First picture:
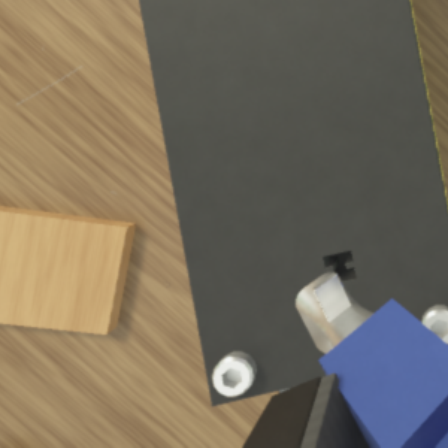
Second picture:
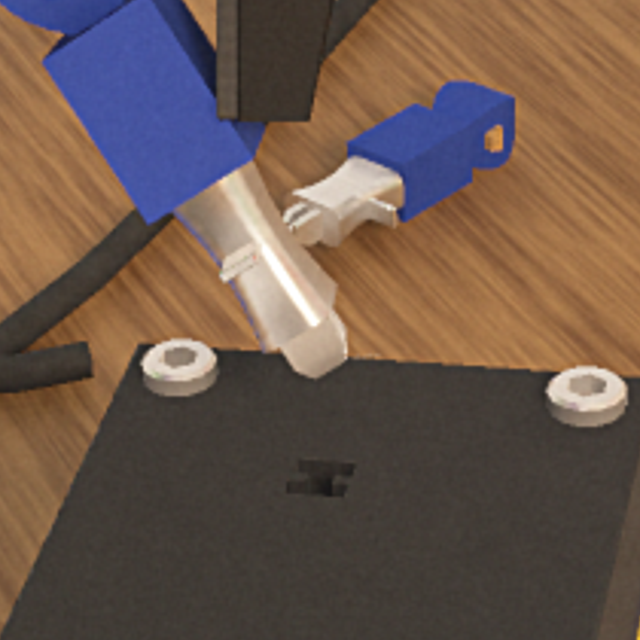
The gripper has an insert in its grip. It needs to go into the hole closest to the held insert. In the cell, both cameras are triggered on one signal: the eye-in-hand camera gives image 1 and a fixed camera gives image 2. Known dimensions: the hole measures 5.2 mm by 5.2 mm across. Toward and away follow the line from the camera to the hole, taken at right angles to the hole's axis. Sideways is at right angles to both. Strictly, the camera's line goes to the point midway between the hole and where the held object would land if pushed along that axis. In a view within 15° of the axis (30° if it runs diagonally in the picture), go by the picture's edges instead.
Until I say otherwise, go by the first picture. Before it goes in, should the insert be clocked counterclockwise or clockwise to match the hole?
clockwise
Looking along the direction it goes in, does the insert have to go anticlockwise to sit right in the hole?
No
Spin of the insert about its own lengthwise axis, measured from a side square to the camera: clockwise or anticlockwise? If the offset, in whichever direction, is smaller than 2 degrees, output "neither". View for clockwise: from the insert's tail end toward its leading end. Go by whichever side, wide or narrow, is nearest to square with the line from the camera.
Clockwise
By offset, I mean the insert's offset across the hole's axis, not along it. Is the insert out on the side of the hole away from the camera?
Yes
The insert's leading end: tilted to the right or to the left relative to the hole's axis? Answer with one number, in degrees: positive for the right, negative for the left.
-31.9
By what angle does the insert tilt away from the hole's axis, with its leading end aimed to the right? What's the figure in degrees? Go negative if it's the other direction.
-31.9
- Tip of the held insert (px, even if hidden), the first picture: [316, 298]
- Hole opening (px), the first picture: [339, 267]
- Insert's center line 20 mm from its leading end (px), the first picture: [377, 367]
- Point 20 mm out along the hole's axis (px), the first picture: [311, 324]
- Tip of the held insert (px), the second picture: [330, 365]
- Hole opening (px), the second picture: [320, 477]
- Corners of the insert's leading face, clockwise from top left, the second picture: [317, 369], [346, 351], [344, 361], [314, 379]
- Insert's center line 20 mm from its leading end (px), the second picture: [202, 167]
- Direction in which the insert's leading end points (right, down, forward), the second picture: [0.56, 0.80, 0.23]
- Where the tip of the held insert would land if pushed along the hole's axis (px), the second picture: [336, 478]
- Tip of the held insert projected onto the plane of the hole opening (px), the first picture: [332, 269]
